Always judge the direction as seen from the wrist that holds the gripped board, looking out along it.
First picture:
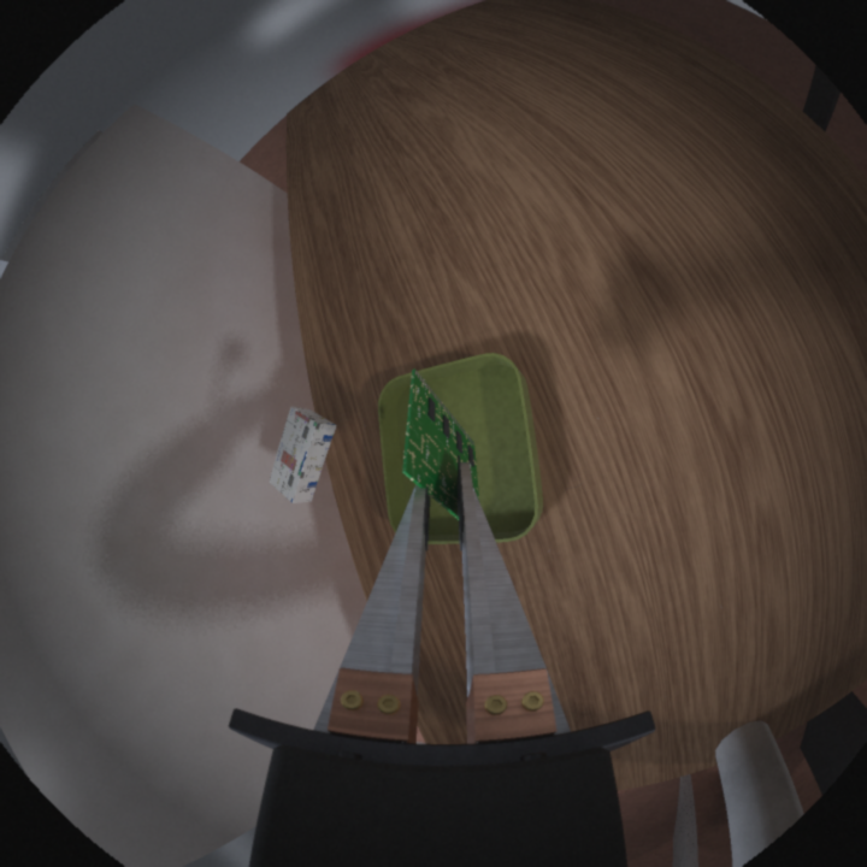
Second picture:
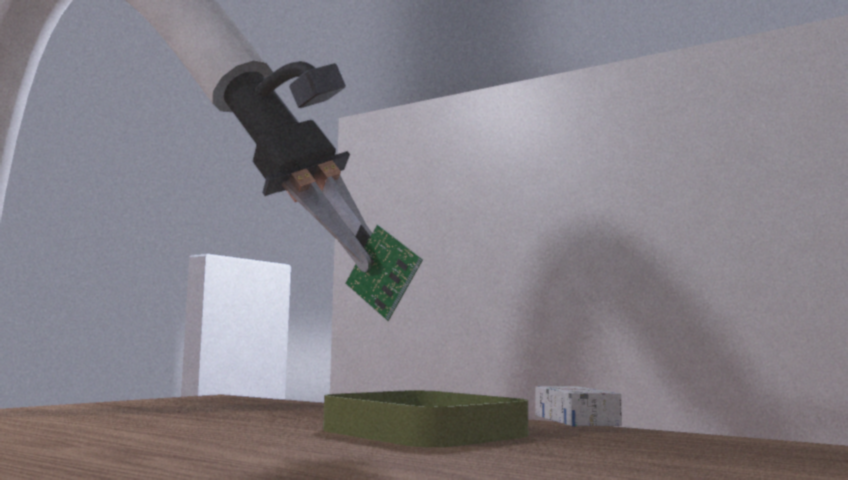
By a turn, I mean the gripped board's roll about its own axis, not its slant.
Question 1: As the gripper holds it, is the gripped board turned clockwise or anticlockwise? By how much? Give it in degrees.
anticlockwise, 30°
